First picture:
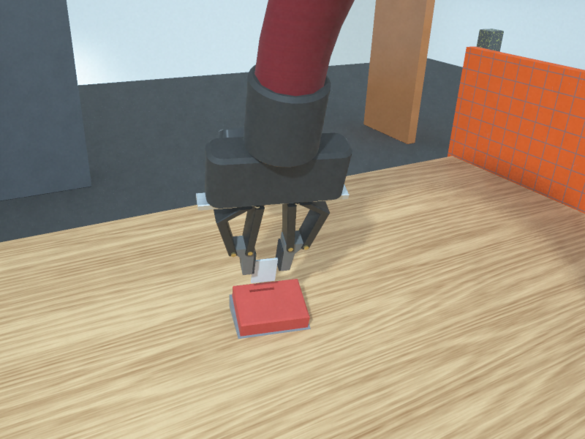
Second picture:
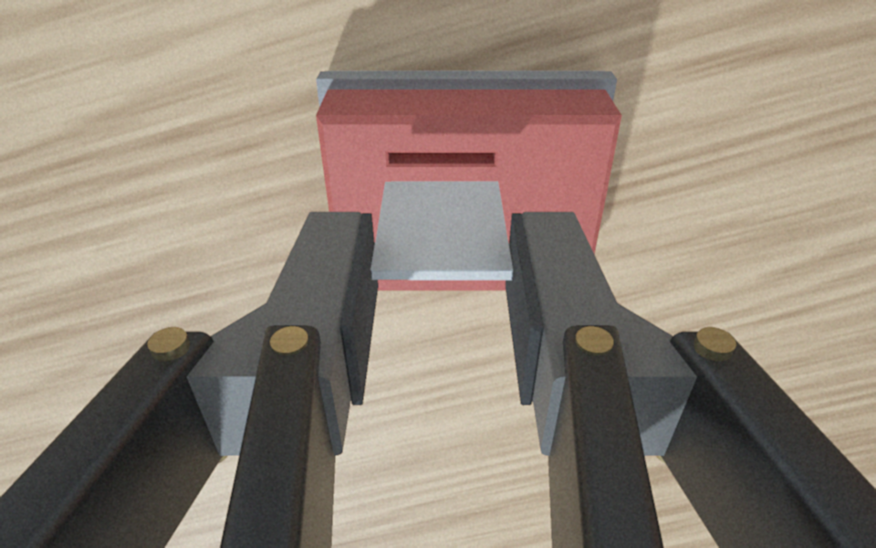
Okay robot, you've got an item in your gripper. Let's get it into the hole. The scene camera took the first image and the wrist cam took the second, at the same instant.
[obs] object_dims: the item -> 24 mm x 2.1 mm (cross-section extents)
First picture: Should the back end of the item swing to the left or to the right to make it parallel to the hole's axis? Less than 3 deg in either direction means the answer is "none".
none
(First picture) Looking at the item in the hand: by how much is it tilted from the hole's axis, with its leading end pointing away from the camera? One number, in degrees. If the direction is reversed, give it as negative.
0
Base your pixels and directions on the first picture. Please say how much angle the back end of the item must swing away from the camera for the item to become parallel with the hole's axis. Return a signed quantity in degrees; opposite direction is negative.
0
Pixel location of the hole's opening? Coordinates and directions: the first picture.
x=261, y=289
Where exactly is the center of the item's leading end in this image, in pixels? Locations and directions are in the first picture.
x=262, y=281
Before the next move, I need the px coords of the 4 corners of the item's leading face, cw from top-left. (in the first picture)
x=250, y=281, x=274, y=279, x=274, y=280, x=251, y=283
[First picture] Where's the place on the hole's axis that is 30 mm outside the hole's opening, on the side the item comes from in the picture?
x=264, y=269
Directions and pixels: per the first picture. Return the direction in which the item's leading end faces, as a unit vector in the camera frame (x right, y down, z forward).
[-0.11, 0.72, 0.68]
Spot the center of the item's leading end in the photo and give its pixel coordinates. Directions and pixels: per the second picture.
x=441, y=185
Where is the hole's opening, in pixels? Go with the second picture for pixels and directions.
x=441, y=159
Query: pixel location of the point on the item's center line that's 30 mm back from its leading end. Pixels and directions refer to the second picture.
x=441, y=268
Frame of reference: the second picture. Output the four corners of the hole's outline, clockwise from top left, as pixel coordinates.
x=387, y=153, x=495, y=153, x=494, y=164, x=388, y=164
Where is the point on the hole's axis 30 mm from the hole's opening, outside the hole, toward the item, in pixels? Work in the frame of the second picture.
x=441, y=229
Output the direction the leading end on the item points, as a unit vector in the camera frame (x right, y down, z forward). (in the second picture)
[0.00, -0.61, 0.79]
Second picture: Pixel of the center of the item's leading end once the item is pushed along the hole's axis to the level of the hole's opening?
x=441, y=159
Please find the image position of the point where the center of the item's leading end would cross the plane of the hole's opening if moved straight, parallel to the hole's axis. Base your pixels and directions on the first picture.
x=261, y=289
